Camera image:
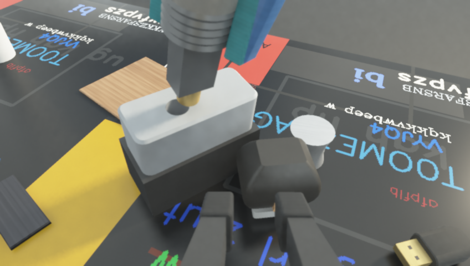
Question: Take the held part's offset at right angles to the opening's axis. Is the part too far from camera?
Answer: Yes
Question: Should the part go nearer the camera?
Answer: Yes
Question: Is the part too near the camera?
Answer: No
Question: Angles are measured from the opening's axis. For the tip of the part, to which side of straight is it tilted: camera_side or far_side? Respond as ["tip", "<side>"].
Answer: ["tip", "far_side"]
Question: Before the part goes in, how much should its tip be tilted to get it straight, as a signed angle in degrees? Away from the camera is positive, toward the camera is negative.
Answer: -6°
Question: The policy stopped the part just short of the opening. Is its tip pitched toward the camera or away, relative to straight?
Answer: Its tip is pitched away from the camera.
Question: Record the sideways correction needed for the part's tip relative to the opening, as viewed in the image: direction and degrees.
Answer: Right, 7°
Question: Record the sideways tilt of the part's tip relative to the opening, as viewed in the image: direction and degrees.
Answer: Left, 7°
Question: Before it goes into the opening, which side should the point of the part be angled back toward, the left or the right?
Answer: It should be angled back toward the right.
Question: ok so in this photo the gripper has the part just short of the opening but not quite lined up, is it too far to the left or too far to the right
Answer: too far to the right
